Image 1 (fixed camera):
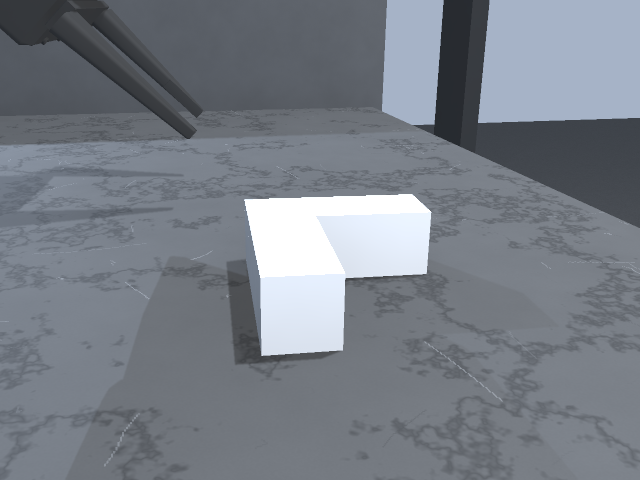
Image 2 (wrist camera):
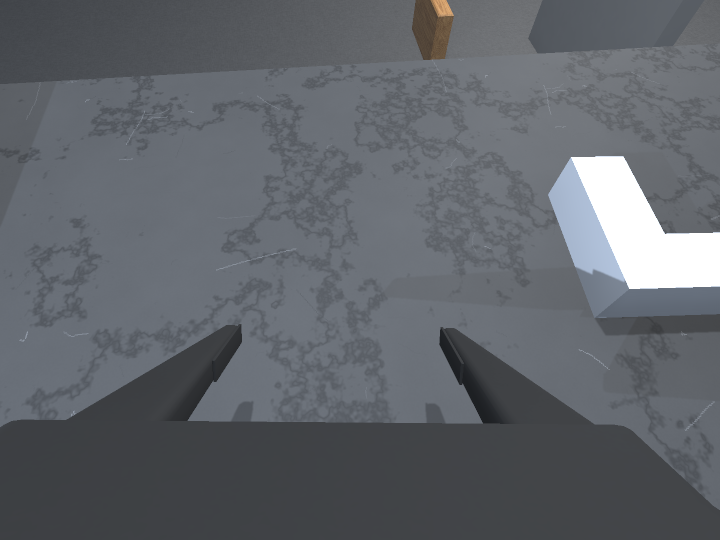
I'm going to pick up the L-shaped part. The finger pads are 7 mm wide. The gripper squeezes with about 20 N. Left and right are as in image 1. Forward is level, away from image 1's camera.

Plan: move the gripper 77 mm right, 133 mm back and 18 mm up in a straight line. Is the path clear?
Yes.
